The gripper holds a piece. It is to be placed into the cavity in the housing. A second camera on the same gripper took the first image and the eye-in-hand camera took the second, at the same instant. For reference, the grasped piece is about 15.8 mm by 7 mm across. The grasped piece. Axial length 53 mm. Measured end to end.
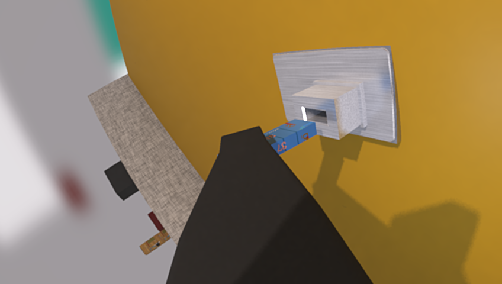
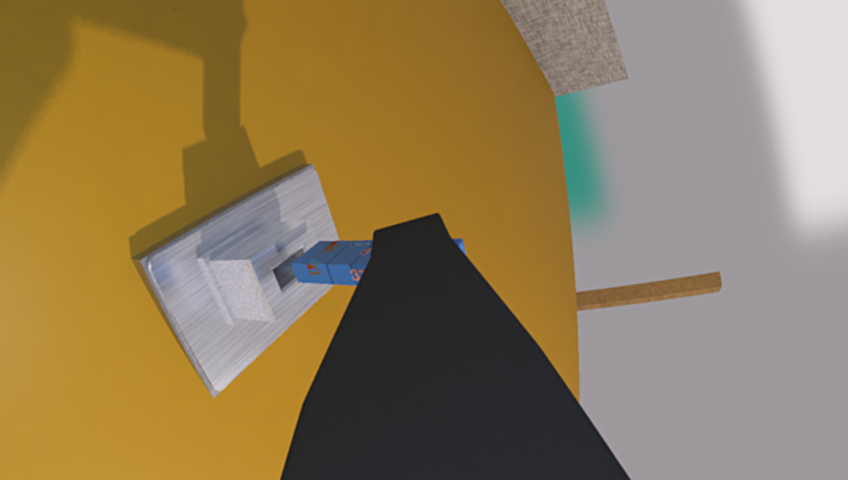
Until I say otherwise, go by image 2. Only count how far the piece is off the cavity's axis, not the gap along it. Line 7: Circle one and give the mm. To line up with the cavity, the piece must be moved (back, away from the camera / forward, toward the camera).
Back, away from the camera, 1.5 mm

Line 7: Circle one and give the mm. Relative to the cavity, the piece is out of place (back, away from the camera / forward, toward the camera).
Forward, toward the camera, 1.5 mm

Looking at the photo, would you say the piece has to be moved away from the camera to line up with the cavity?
Yes

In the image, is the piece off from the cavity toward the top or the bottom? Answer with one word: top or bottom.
top

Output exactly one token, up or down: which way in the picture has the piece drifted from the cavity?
up

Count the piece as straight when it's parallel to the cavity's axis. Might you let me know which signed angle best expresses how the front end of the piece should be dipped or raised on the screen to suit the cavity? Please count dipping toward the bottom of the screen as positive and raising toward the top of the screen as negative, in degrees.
+2°

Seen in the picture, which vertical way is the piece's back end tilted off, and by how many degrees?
Down, 2°

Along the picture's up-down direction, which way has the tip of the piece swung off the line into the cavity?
Upward
